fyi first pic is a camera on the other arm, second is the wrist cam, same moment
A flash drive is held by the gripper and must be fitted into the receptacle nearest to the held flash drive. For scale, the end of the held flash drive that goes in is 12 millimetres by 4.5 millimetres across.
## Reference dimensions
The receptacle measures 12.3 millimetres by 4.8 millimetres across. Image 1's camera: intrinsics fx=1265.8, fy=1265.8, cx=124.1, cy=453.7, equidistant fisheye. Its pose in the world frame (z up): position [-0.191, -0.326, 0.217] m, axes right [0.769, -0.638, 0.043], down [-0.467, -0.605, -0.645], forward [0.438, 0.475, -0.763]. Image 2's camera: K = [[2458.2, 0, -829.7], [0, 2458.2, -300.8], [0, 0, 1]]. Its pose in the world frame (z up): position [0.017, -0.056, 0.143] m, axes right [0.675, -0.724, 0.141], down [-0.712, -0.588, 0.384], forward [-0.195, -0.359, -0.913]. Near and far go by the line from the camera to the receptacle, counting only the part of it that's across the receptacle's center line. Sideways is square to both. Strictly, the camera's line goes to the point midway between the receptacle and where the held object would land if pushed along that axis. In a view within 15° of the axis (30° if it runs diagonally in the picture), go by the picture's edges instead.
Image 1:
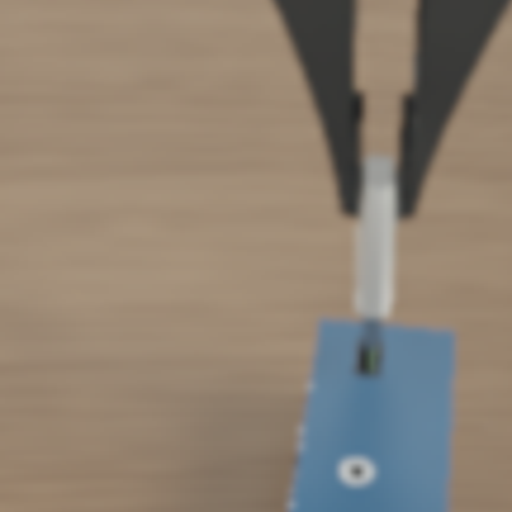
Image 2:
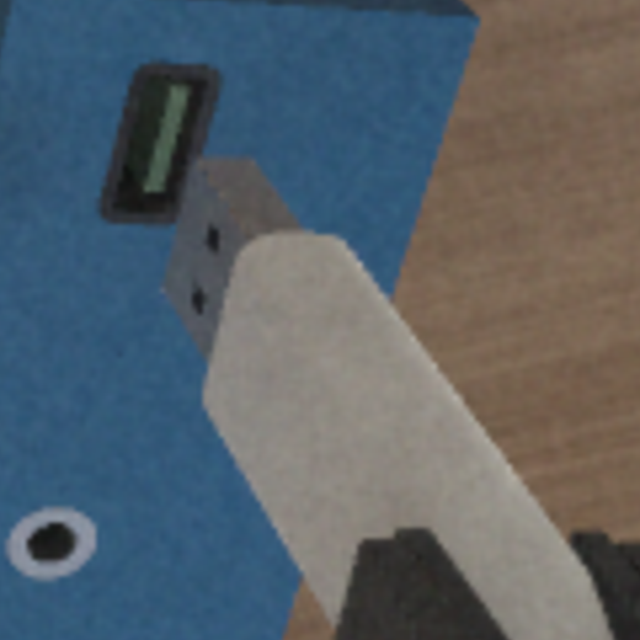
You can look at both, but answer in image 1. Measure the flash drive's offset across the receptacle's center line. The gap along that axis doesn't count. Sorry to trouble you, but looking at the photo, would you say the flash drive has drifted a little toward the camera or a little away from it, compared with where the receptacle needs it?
toward
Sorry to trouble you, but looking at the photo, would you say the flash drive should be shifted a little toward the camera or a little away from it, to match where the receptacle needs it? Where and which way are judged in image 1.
away
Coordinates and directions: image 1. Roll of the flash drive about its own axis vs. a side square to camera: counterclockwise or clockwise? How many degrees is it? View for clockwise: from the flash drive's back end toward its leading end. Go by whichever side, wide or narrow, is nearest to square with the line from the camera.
Can't tell exactly from this view: probably between 12° clockwise and 22° counterclockwise. A closer look or another angle would help.
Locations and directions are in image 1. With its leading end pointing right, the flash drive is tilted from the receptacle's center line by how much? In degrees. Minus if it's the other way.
1
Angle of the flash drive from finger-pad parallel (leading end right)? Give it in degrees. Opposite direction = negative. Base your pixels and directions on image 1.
1
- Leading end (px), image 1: [371, 331]
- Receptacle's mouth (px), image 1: [369, 356]
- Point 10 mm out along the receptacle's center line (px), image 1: [371, 327]
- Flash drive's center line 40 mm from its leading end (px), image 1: [377, 205]
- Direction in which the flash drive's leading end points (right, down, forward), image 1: [0.10, 0.65, 0.75]
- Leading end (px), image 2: [206, 223]
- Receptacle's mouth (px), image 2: [159, 145]
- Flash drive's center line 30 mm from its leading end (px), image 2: [391, 505]
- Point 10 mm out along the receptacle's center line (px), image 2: [211, 219]
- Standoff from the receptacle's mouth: 9.4 mm
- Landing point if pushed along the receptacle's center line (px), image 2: [157, 153]
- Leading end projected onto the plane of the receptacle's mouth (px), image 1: [369, 358]
